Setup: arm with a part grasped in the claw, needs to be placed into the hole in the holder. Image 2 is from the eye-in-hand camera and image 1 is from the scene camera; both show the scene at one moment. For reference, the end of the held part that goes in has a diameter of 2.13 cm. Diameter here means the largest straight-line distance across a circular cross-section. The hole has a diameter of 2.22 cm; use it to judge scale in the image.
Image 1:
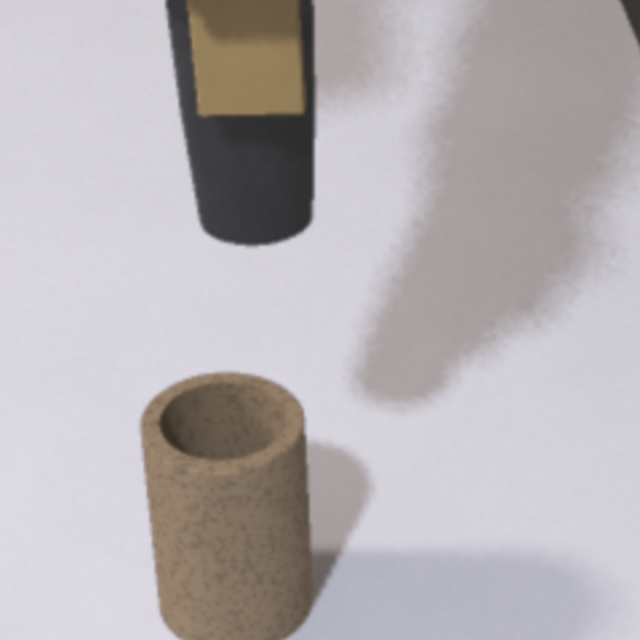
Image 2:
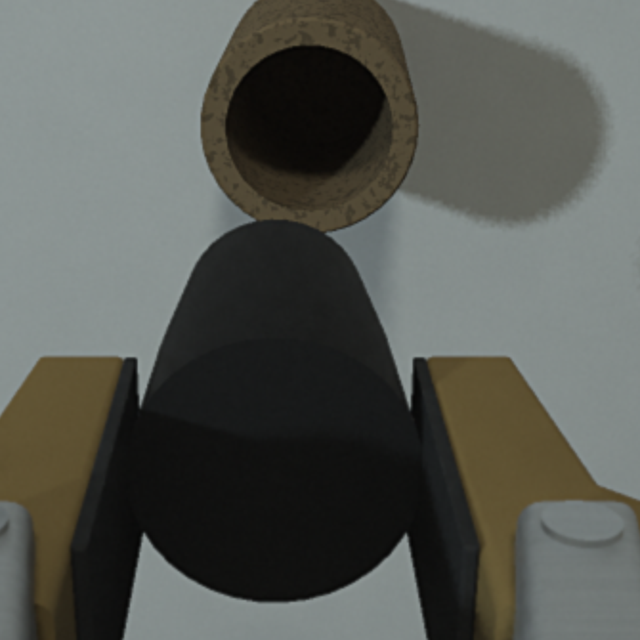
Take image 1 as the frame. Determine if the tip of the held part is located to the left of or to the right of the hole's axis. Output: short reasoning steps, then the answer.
Tip at (256, 216), hole at (222, 420)
Gap along the axis ≈ 44.0 mm
Pushed straight in, it lands at (269, 427)
Its miss has a component of 45.8 px to the right
Scale that way ≈ 5.72 px/mm
Offset = 45.8 / 5.72 = 8.0 mm
Final answer: right
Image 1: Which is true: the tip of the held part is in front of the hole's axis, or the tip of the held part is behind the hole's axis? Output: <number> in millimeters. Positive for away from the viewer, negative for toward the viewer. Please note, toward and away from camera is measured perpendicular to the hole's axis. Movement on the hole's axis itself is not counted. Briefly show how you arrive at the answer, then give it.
Image 1: tip at (256, 216), hole at (222, 420)
Image 2: tip at (275, 306), hole at (308, 130)
Let g be the gap along the axis, d the offset away from image 1's camera, and s the offset to the right in image 1
s ≈ 8.0 mm
In image 1 it looks 32.7 mm out along the axis: 0.79 g + 0.62 d - 0.01 s = 32.7
In image 2 it looks -1.5 mm across the axis (right is positive): 0.99 d + 0.17 s = -1.5
Solving: g = 43.8 mm, d = -2.9 mm
Final answer: -2.9
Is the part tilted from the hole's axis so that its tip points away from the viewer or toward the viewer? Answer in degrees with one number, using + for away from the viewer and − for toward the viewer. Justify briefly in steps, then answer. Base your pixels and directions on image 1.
Tip at (256, 216)
10 mm back along its center line: (252, 161)
If it were straight, that would be at (253, 163)
The difference has a component of 1.7 px away from the viewer
At about 3.37 px/mm, that's 1.7 / 3.37 = 0.5 mm
Its tail end leans asin(0.5 / 10) = 3° that way, so its tip points toward the viewer
Final answer: -3
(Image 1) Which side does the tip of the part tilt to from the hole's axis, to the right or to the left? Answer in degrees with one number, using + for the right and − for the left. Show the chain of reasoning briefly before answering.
Tip at (256, 216)
10 mm back along its center line: (252, 161)
If it were straight, that would be at (253, 163)
The difference has a component of 0.9 px to the left
At about 6.28 px/mm, that's 0.9 / 6.28 = 0.1 mm
Its tail end leans asin(0.1 / 10) = 1° that way, so its tip points to the right
Final answer: 1
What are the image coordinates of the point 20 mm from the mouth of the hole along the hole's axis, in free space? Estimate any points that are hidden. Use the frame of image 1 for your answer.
(215, 328)
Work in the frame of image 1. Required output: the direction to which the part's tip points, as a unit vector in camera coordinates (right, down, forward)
[-0.01, 0.77, 0.64]
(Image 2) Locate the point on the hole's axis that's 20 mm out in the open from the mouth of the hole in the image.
(304, 169)
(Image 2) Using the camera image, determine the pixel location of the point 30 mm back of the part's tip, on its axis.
(275, 431)
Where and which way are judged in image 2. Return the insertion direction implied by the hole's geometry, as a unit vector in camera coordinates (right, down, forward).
[0.05, -0.40, 0.91]
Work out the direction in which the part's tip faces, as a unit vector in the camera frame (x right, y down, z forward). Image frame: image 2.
[0.00, -0.38, 0.92]
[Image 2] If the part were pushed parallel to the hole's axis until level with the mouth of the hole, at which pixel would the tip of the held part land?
(291, 190)
